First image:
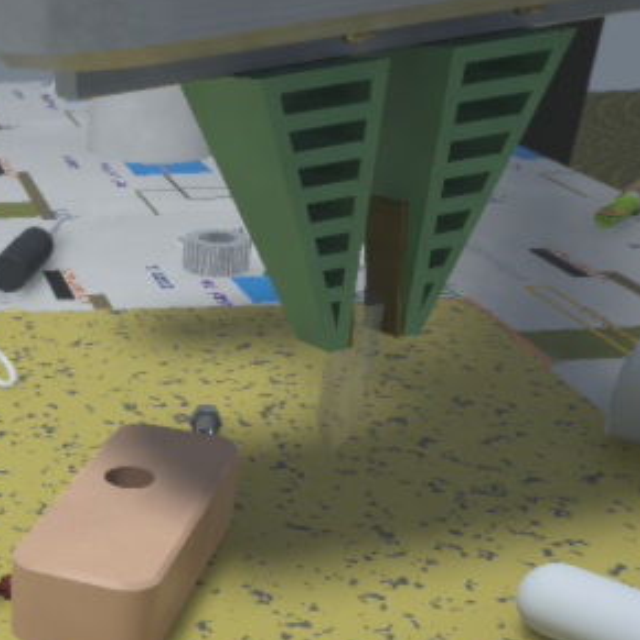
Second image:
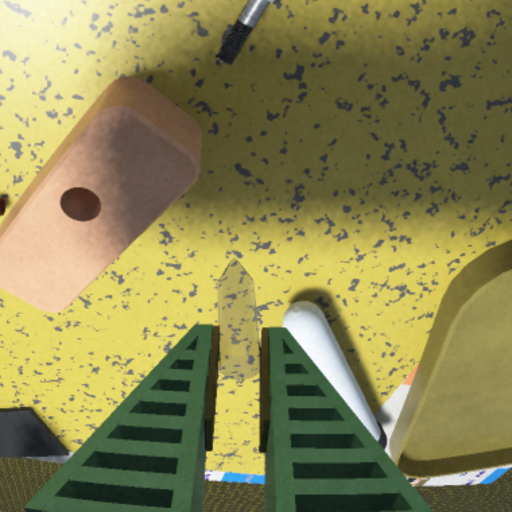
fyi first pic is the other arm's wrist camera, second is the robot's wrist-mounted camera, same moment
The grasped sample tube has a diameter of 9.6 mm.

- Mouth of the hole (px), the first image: x=129, y=477
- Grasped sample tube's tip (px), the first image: x=331, y=449
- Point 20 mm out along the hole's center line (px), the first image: x=135, y=395
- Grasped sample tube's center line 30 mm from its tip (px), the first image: x=356, y=321
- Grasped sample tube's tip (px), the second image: x=234, y=262
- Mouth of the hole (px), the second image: x=80, y=204
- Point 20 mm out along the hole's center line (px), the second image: x=65, y=254
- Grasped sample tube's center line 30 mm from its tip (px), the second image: x=239, y=350
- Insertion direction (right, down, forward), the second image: [-0.04, -0.69, 0.72]
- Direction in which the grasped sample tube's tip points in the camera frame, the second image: [-0.05, -0.71, 0.71]
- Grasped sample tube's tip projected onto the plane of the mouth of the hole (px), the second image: x=233, y=244
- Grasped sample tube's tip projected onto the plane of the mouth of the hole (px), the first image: x=327, y=479
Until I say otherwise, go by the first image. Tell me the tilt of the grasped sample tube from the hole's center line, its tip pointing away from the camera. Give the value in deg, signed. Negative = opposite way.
0
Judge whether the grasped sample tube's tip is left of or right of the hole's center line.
Right
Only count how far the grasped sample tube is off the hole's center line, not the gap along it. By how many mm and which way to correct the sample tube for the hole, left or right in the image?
43 mm left
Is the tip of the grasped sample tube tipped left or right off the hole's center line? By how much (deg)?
Left, 1 deg
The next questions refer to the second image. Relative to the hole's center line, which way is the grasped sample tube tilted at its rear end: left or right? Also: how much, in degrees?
Right, 1 deg
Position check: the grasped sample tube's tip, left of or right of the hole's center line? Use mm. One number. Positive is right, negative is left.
43
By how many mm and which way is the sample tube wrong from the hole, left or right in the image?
43 mm right
